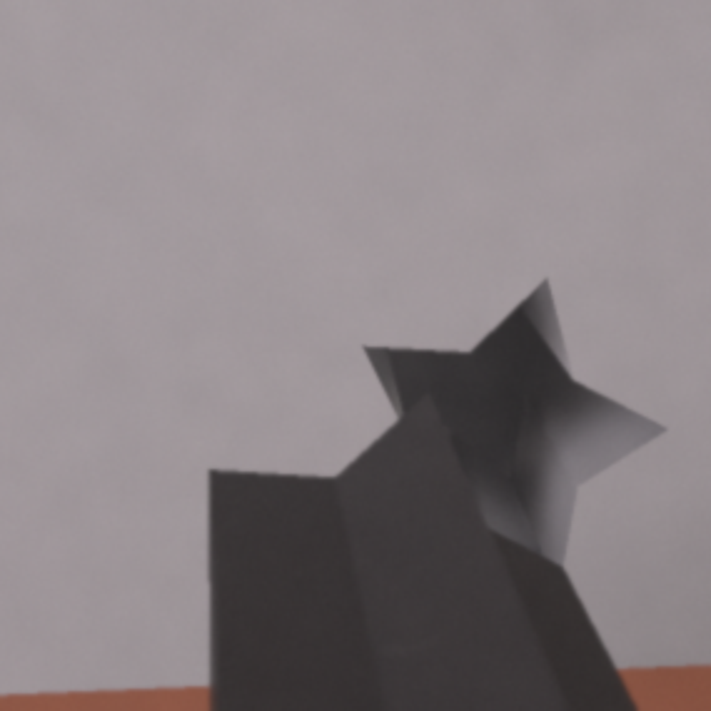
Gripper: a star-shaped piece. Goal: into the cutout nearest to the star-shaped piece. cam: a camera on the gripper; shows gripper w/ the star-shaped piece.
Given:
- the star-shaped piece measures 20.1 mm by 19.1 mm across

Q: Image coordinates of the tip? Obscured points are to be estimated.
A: (367, 564)
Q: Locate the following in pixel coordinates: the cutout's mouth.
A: (501, 436)
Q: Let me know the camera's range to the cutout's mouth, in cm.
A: 11.5 cm
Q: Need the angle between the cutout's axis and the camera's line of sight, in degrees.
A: 16°
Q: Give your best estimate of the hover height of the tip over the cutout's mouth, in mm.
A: 21.3 mm
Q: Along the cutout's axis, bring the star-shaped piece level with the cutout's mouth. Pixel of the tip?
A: (355, 459)
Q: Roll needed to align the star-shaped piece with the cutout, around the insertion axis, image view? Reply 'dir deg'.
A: ccw 2
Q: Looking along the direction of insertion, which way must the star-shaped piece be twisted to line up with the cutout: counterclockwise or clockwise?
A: counterclockwise
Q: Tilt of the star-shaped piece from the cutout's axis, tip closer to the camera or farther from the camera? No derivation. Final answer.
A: Closer
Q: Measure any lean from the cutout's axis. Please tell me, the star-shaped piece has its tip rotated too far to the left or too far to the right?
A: Too far to the left.
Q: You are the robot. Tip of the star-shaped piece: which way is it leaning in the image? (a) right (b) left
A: b
